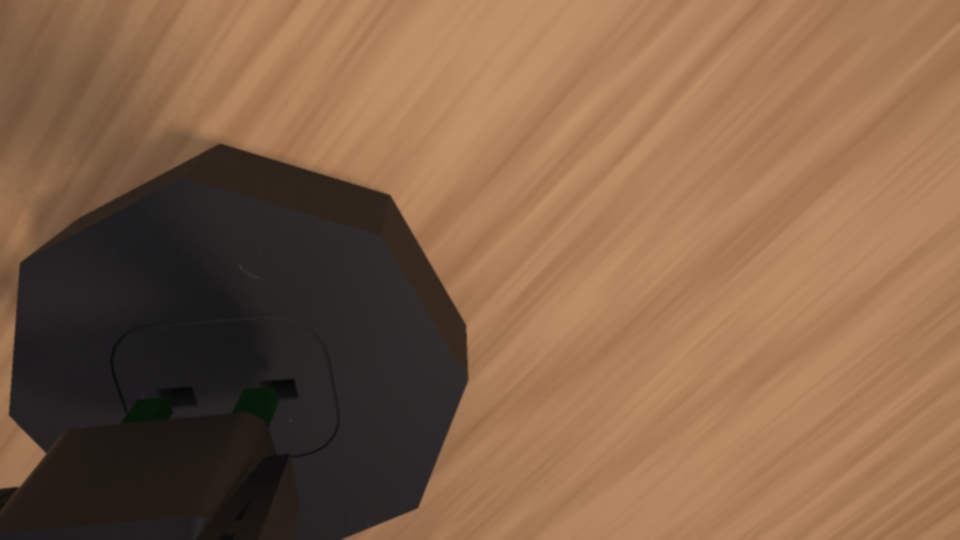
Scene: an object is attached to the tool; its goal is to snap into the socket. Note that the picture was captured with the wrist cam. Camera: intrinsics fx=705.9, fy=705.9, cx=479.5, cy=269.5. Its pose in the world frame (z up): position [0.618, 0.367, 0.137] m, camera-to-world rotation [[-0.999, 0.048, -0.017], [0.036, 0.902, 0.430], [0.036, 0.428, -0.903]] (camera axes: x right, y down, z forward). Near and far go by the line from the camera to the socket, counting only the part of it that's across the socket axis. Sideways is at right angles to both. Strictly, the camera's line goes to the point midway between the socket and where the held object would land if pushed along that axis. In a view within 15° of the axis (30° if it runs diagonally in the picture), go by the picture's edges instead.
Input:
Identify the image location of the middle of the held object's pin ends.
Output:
[208, 399]

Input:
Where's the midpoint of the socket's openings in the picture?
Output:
[228, 394]

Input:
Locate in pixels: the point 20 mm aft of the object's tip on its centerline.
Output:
[170, 468]

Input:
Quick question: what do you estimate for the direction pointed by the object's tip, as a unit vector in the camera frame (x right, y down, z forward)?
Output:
[0.00, -0.45, 0.89]

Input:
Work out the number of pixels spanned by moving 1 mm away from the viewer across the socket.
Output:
3.8

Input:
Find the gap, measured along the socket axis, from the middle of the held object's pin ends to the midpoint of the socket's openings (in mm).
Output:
9 mm

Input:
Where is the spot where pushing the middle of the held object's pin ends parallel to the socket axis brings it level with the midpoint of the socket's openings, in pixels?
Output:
[221, 375]

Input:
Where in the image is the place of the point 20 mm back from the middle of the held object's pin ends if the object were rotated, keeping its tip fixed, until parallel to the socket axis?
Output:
[173, 466]

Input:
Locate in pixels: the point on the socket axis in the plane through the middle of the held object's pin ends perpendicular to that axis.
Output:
[216, 418]

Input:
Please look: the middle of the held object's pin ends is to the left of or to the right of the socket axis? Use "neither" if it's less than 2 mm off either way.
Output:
Left

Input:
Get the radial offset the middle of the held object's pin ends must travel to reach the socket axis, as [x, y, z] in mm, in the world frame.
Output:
[-0.5, 4.9, 0.0]

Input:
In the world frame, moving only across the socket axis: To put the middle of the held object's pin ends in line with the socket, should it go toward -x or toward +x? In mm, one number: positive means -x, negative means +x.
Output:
+1

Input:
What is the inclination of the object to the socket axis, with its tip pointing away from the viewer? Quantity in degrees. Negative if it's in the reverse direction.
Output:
-2

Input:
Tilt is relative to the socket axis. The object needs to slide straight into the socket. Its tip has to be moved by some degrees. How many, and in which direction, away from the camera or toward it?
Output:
2 degrees, away from the camera.

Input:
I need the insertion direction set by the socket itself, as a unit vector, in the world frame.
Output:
[0.00, 0.00, -1.00]

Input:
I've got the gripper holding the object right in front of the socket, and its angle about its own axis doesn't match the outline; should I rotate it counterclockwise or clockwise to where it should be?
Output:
Rotate it 3° clockwise.

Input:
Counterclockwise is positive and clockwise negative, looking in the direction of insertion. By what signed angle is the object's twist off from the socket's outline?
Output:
+3°

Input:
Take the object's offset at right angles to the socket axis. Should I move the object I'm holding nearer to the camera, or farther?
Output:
I should move it farther.

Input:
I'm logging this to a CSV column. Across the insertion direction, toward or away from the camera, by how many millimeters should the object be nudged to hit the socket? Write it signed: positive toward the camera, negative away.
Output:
-4

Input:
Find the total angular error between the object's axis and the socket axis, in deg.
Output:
2°
